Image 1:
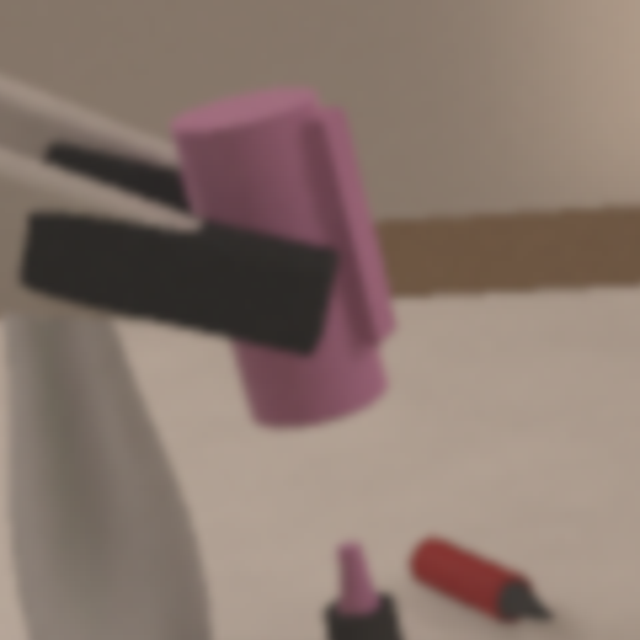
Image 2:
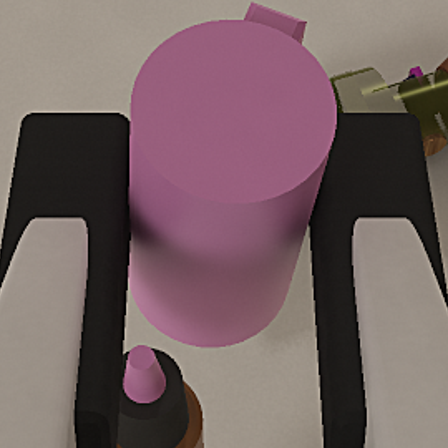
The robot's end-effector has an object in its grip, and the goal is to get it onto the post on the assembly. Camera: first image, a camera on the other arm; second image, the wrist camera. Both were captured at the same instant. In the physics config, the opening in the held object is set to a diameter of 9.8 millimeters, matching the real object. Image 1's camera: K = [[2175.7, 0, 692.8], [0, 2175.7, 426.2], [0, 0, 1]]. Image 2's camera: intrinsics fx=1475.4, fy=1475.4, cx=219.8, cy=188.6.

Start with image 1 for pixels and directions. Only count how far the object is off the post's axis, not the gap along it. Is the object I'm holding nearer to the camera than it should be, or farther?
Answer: It's nearer than it should be.

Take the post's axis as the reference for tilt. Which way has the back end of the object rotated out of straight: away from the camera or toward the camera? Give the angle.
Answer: Toward the camera, 3°

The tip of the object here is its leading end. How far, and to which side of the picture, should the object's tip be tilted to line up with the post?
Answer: 5° to the left
